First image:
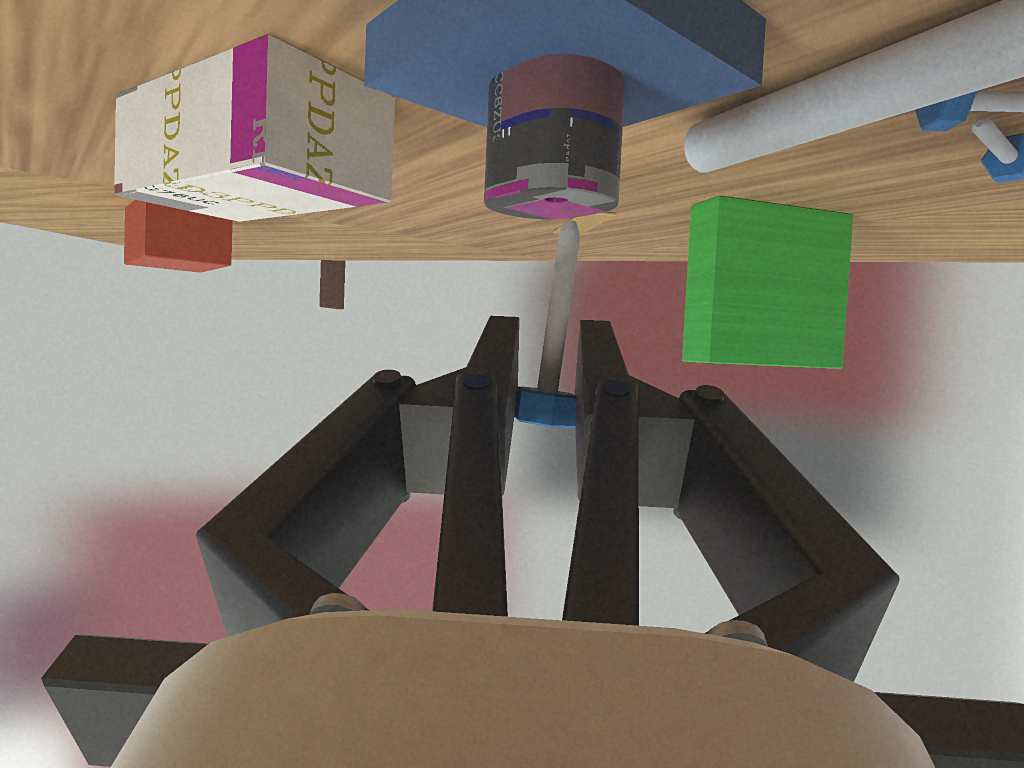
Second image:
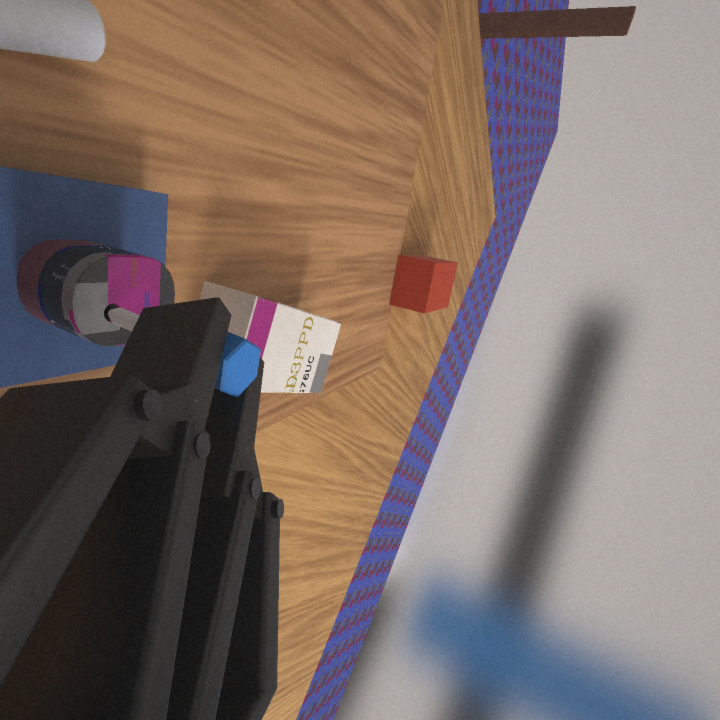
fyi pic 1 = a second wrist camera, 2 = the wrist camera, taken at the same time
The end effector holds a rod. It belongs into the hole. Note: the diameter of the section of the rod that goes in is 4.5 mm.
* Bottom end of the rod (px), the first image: [571, 221]
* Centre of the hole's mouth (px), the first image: [556, 200]
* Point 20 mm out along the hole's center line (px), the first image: [551, 294]
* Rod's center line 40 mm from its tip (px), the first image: [544, 407]
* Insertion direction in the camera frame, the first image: [0.05, -1.00, -0.05]
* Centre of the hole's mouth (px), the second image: [113, 312]
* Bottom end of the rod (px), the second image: [111, 313]
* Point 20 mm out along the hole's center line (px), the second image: [163, 331]
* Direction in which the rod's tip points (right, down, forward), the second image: [-0.88, -0.33, 0.34]
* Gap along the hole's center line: 4.7 mm
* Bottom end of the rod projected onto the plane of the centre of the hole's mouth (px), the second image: [100, 308]
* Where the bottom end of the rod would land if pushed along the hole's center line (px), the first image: [572, 199]
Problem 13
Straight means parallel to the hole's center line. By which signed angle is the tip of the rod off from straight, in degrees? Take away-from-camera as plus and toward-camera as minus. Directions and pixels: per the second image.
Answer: -5°
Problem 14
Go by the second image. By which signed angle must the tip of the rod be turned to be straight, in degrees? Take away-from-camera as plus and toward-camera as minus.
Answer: +5°
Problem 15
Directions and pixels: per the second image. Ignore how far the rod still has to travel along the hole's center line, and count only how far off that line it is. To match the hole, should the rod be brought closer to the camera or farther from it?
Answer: Farther
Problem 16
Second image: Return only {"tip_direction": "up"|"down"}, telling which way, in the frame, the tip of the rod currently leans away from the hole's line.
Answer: {"tip_direction": "up"}
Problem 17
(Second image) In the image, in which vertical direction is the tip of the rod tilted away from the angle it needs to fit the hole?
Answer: Up
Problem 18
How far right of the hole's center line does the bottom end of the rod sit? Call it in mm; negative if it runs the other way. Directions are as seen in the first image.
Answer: 3.5
